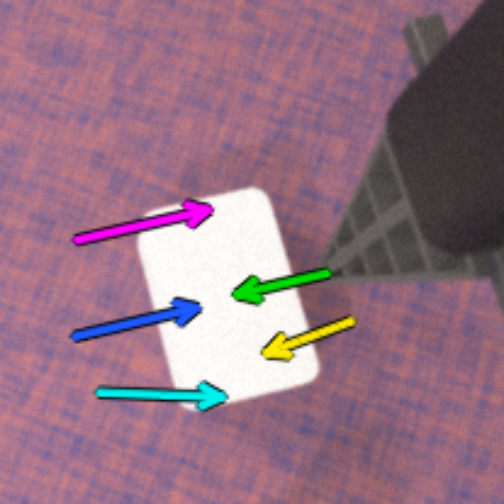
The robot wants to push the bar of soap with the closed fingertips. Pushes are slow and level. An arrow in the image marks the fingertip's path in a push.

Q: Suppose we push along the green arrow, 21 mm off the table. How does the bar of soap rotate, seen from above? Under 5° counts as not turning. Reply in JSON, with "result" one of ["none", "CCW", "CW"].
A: {"result": "none"}
